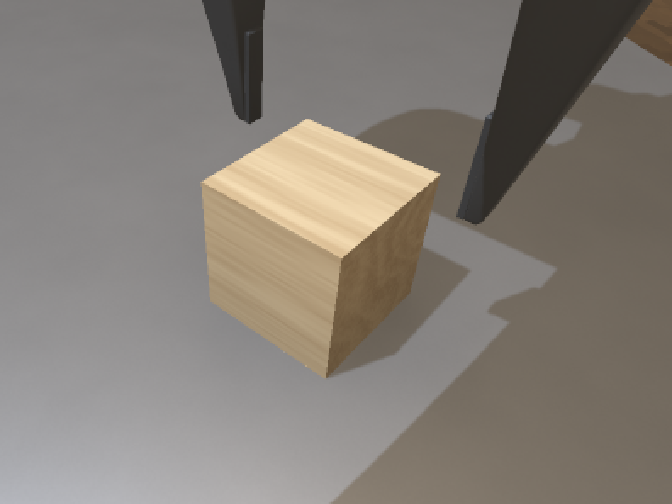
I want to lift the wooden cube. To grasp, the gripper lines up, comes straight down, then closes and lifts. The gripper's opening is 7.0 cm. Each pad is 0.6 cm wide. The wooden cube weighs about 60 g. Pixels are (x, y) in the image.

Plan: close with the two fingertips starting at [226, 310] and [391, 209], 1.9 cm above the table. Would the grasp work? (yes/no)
yes
